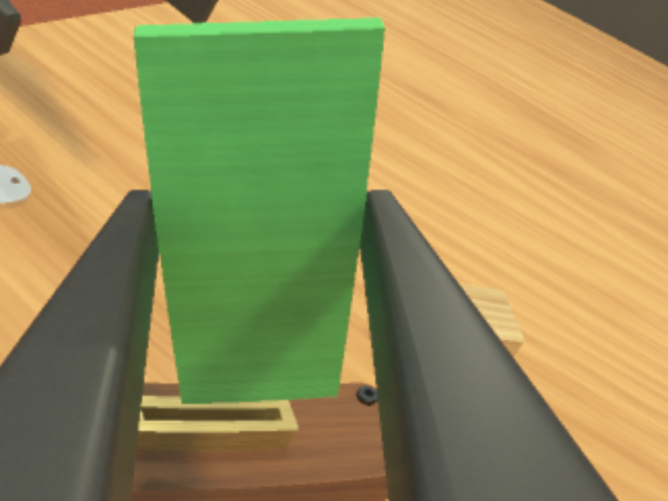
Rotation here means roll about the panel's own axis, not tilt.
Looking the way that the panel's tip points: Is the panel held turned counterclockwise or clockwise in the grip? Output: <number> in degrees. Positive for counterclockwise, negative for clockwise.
4
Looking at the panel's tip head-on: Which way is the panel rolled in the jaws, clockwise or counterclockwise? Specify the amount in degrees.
clockwise, 4 degrees
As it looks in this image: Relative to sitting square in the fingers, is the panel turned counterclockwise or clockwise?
counterclockwise
